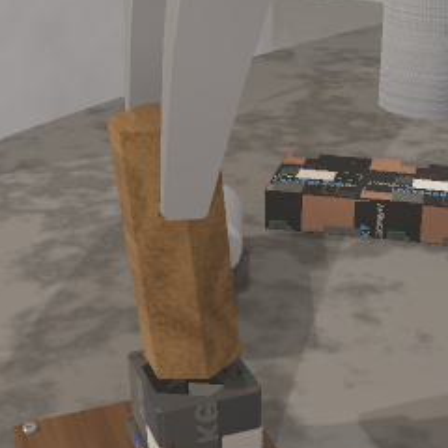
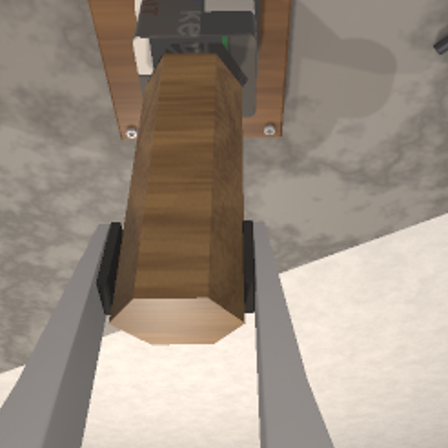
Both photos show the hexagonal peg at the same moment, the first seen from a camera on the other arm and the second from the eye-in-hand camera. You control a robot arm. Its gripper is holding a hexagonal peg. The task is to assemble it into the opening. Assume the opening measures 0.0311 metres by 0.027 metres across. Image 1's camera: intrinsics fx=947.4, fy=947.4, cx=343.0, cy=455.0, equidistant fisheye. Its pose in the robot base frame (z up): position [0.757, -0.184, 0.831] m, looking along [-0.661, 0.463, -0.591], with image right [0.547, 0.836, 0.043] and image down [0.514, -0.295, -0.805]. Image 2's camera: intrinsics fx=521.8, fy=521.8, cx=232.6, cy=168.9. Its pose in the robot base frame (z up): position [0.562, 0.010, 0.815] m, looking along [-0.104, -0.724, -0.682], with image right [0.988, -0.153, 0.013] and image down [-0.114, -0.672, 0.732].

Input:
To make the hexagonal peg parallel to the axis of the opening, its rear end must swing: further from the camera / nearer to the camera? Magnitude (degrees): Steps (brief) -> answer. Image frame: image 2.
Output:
If it were straight, the hexagonal peg would be seen about 38° from end-on
It's seen about 43° from end-on
Its rear end leans 43 - 38 = 5° further from the camera, so its tip points nearer to the camera
Answer: nearer, 5°

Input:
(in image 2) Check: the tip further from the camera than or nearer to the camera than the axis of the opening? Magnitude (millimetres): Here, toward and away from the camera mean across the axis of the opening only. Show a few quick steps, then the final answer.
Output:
Image 2: tip at (193,87), opening at (197,80)
Image 1: tip at (192,355), opening at (192,370)
Let g be the gap along the axis, d the offset away from image 2's camera, and s the offset to the right in image 2
s ≈ -1.2 mm
In image 2 it looks 2.0 mm out along the axis: 0.61 g + 0.79 d = 2.0
In image 1 it looks 4.2 mm out along the axis: 0.86 g - 0.09 d - 0.51 s = 4.2
Solving: g = 4.1 mm, d = -0.6 mm
Answer: nearer, 0.6 mm
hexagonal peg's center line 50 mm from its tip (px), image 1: (170,198)
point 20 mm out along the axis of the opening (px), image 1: (189,310)
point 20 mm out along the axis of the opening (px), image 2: (195,124)
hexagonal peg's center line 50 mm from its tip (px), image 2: (183,229)
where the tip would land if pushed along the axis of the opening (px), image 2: (193,78)
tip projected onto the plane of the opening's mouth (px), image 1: (193,367)
